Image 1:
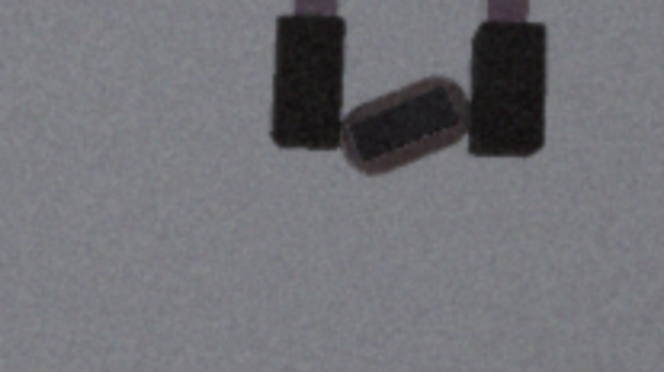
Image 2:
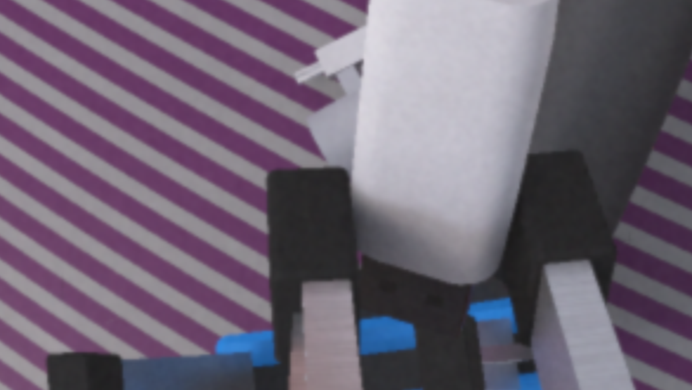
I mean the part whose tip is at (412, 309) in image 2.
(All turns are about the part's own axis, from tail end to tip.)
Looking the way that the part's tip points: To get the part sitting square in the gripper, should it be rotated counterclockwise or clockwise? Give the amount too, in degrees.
25° counterclockwise
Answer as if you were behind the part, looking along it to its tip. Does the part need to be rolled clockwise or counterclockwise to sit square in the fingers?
Counterclockwise
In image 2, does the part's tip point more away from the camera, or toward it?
Away
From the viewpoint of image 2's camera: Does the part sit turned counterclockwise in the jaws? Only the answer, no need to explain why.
No
